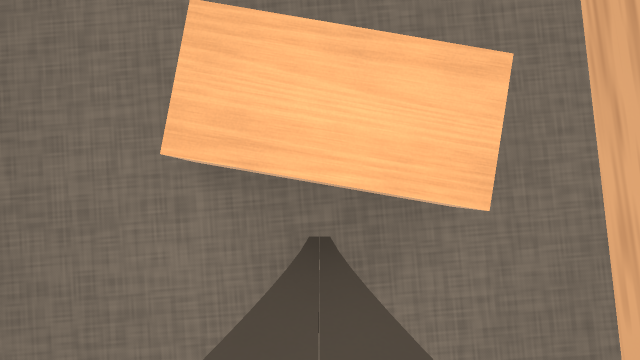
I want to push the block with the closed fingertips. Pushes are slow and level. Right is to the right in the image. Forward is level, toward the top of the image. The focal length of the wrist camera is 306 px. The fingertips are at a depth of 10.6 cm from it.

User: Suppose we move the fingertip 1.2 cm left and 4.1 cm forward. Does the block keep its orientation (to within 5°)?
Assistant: No.

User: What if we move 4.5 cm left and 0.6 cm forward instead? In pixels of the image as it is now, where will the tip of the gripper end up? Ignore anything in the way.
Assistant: (189, 236)
